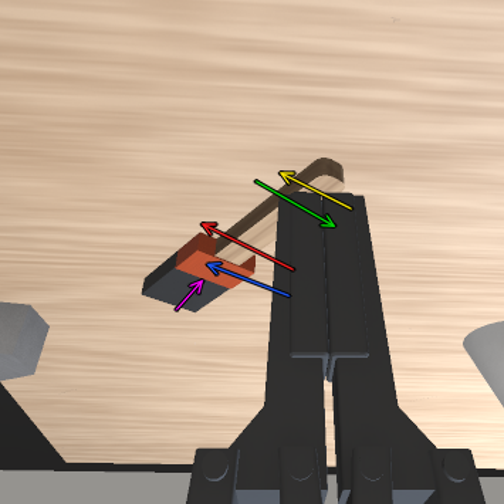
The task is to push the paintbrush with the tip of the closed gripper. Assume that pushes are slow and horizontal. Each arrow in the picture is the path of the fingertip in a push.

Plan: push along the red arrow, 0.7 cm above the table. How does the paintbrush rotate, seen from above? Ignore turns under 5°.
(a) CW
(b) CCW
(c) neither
b
